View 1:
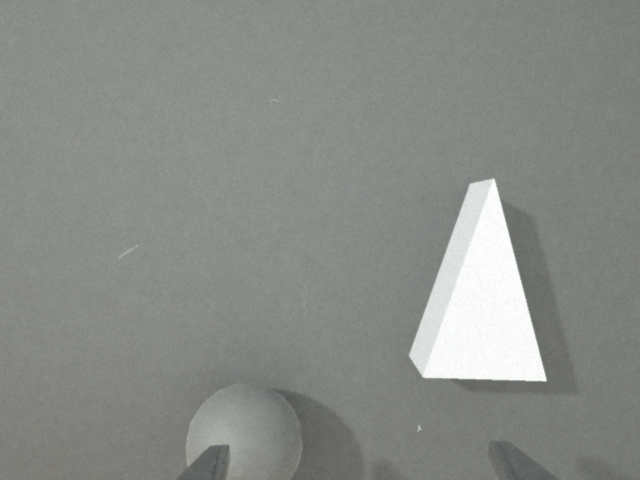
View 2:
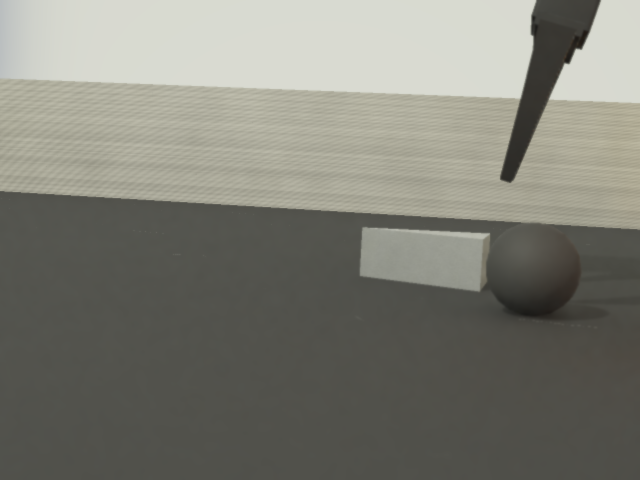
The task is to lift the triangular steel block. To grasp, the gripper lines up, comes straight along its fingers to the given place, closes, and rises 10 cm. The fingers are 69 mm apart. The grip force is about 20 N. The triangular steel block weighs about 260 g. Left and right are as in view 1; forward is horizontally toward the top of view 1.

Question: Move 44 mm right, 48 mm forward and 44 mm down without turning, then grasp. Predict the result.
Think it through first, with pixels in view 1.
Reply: Open fingertips: (377, 260) and (574, 257)
Their height above the table: 11 mm
Way in: clear.
The fingers overlap it by 16 mm from their tips.
Width at the pads: 19 mm
Once gripped, the pads press on it about 20° from head-on.
Weight: about 260 g
Center of mass: (475, 306)
The pads can hold that.
Answer: It's held firmly, and lifts cleanly.
